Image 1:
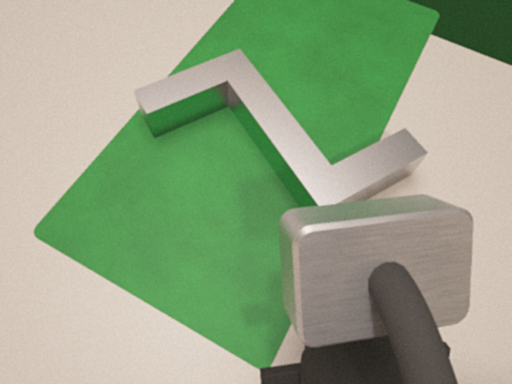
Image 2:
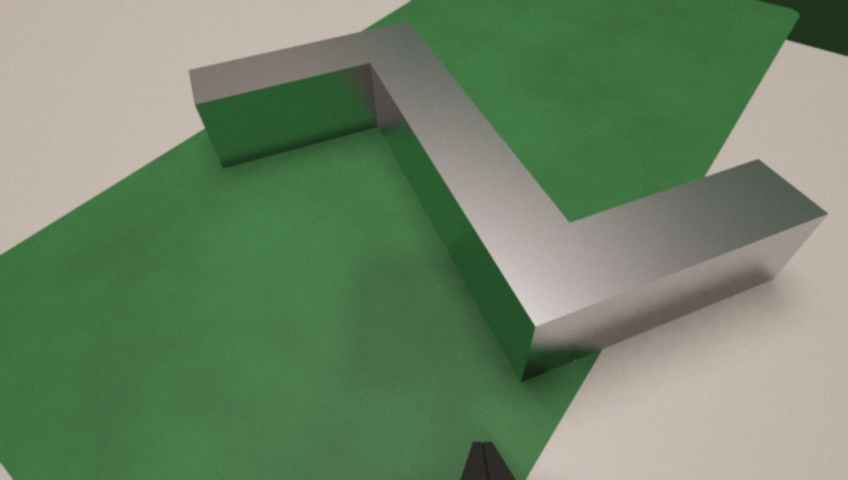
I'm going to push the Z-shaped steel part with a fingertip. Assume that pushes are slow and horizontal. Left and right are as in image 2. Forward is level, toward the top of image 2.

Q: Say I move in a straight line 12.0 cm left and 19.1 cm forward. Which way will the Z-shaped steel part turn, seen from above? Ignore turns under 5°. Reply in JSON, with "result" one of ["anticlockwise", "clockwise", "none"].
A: {"result": "clockwise"}
